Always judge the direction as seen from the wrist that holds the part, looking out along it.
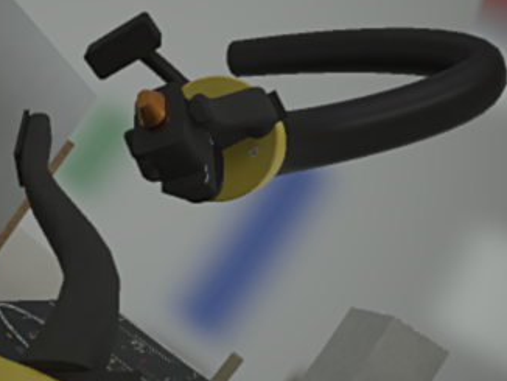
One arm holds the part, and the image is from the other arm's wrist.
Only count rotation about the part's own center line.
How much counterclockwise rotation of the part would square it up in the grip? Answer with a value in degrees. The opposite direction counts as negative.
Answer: -9
